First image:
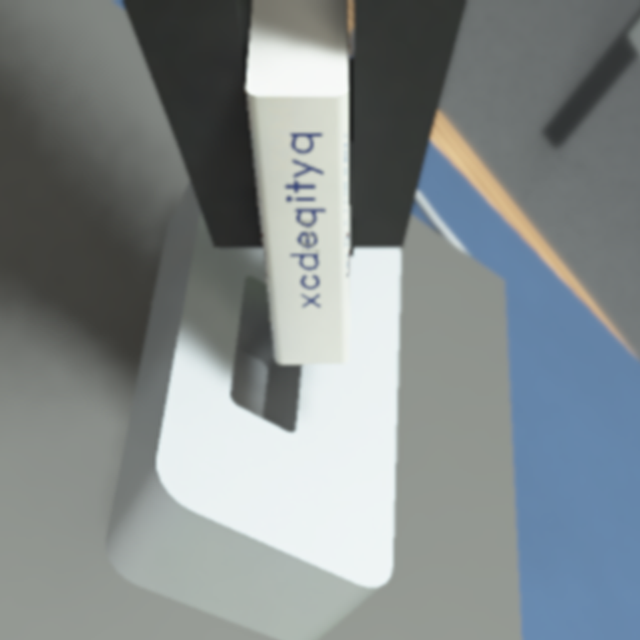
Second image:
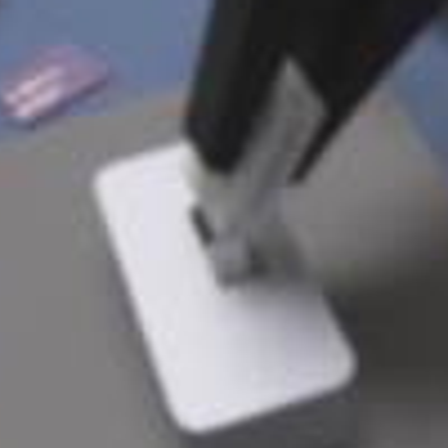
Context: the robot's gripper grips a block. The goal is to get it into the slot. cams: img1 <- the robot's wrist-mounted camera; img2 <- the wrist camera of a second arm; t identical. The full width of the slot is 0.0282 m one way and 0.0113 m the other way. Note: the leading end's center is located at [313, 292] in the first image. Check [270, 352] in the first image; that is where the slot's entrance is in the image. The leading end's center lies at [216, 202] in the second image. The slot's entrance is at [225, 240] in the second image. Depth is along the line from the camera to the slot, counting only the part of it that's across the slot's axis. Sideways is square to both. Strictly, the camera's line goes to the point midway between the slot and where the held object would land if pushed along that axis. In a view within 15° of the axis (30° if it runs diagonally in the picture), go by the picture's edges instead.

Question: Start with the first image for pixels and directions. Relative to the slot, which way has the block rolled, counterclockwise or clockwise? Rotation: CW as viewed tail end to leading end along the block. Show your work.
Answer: Across its leading end, its midline runs from [278, 292] to [349, 292]
Matched to the slot, that would run from [278, 291] to [349, 294]
So it's rolled about 3° counterclockwise
=> Counterclockwise
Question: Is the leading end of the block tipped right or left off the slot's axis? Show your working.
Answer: Leading end at [313, 292]
30 mm back along its center line: [302, 61]
If it were straight, that would be at [444, 104]
The difference has a component of 144.1 px left
At about 9.53 px/mm, that's 144.1 / 9.53 = 15.1 mm
Its tail end leans asin(15.1 / 30) = 30° that way, so its leading end points right
=> Right
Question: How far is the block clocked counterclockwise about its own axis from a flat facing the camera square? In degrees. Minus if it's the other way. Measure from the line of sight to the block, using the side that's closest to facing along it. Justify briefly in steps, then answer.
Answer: Across its leading end, its midline runs from [278, 292] to [349, 292]
Square to the camera, that would run from [278, 294] to [349, 291]
So it's rolled about 3° clockwise
=> -3
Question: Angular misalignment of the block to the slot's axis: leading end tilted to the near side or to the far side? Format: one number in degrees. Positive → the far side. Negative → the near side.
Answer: +15
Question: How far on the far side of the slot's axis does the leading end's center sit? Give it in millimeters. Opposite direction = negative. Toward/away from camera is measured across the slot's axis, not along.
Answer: +0.3
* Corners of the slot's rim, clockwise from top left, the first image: [246, 271], [307, 309], [296, 436], [228, 401]
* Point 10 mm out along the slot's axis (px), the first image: [303, 305]
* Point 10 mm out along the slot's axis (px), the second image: [219, 209]
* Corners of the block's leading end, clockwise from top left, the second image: [176, 163], [216, 169], [258, 244], [217, 238]
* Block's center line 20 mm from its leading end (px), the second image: [253, 129]
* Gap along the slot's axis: 12.5 mm
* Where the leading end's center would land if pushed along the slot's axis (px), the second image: [224, 241]
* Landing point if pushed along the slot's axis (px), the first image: [272, 352]
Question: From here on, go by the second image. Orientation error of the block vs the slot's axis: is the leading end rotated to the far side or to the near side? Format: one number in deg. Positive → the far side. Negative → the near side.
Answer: -9
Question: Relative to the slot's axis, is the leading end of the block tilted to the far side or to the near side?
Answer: Near side
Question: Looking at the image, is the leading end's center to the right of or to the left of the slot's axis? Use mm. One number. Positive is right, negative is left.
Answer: -0.3
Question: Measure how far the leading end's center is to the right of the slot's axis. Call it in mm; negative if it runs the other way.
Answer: -0.3
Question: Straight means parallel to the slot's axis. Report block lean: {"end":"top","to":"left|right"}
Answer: {"end":"top","to":"right"}
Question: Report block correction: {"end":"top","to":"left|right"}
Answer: {"end":"top","to":"left"}
